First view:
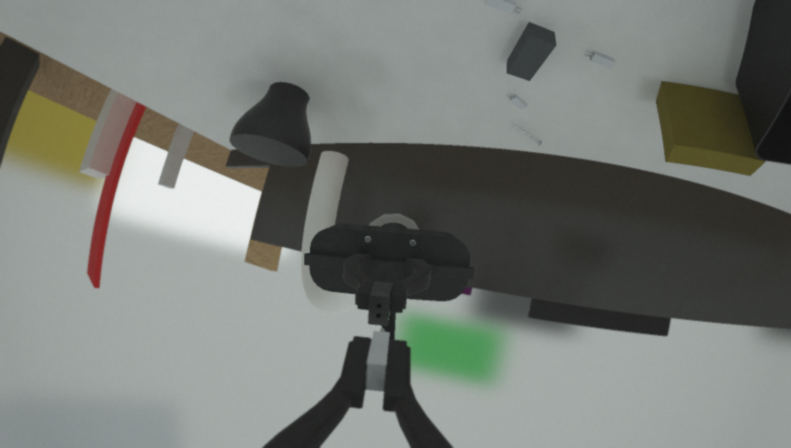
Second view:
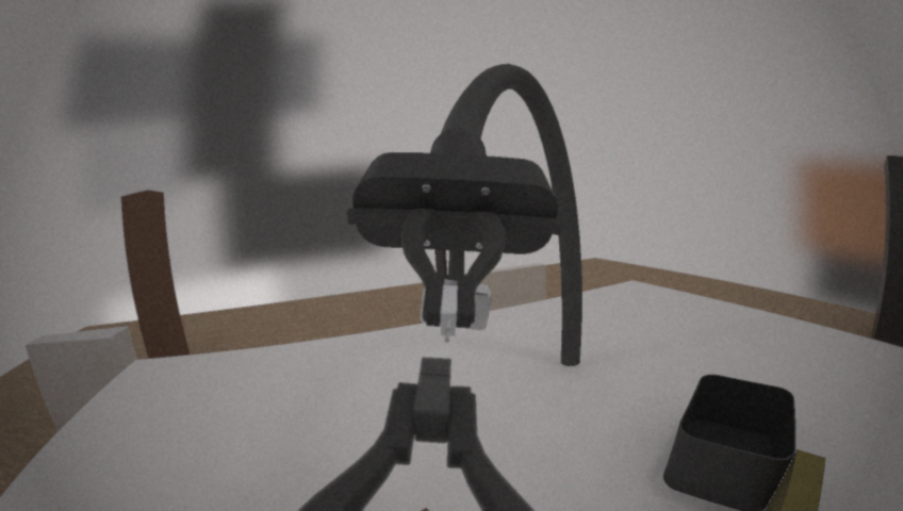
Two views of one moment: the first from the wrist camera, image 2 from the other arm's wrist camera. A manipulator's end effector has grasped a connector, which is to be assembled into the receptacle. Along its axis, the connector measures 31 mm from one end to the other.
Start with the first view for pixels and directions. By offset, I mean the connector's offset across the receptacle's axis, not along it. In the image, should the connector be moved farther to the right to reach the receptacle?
No
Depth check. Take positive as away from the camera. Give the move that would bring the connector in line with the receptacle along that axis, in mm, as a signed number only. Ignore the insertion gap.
-3
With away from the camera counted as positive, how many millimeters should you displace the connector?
-3 mm
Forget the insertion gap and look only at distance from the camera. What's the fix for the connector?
Move it toward the camera.
